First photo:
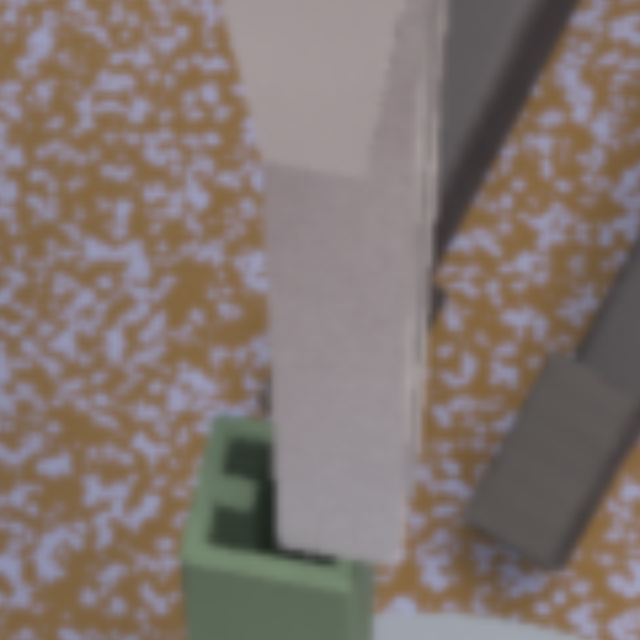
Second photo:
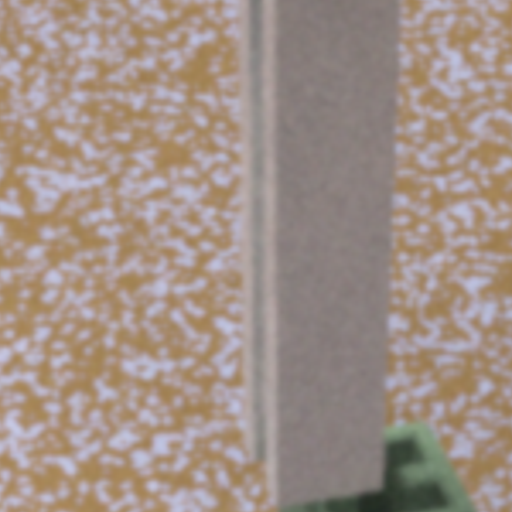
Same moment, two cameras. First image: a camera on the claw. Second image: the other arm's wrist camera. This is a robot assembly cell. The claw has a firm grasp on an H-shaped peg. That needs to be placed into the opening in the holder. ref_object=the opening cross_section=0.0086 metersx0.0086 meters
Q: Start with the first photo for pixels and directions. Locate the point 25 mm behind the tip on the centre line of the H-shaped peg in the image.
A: (351, 264)

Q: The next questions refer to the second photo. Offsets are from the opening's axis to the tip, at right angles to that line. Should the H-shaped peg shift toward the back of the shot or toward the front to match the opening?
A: Toward the back

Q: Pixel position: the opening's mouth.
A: (377, 478)

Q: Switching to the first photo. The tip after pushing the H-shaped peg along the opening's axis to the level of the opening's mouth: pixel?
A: (349, 519)

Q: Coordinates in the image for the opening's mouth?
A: (282, 498)

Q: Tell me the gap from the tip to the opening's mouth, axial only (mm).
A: 2 mm

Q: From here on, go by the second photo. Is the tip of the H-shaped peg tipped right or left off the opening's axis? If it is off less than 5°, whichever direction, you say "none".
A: none

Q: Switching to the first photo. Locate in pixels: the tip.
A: (349, 504)

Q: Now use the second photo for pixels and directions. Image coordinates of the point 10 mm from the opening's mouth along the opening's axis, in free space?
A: (380, 364)

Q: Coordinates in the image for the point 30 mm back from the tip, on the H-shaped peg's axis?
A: (317, 79)

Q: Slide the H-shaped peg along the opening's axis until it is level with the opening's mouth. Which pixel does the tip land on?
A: (312, 484)

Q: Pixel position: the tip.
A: (312, 465)

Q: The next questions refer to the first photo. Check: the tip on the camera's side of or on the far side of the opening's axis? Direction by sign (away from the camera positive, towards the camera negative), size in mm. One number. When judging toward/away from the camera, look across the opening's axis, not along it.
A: -2

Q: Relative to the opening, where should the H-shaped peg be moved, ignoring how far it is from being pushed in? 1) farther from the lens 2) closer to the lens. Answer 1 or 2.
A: 1
